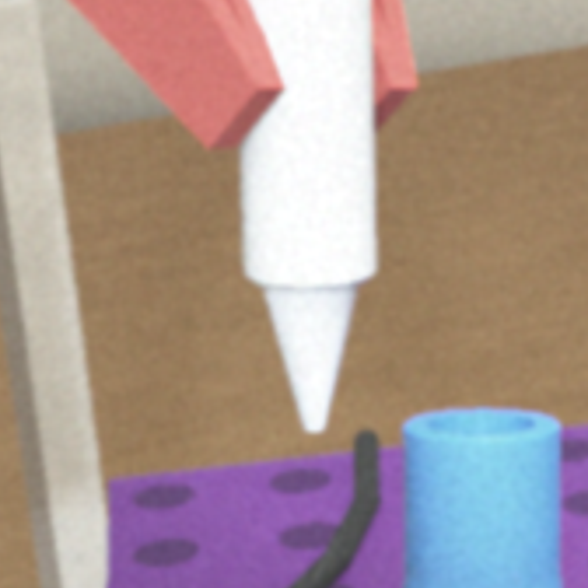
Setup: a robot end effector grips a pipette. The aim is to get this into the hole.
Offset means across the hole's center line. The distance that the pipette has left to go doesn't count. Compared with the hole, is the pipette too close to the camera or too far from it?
Too close
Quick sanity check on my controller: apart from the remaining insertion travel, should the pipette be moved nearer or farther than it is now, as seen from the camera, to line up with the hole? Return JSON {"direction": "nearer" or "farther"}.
{"direction": "farther"}
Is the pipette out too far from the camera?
No
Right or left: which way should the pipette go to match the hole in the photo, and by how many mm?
Right, 20.4 mm
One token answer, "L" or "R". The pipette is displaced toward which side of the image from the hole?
L
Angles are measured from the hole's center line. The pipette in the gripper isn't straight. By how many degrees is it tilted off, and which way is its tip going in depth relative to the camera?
6°, tip away from the camera
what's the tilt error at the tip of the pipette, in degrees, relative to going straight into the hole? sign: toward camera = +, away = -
-6°
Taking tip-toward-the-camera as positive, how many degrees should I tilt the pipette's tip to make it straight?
6 degrees
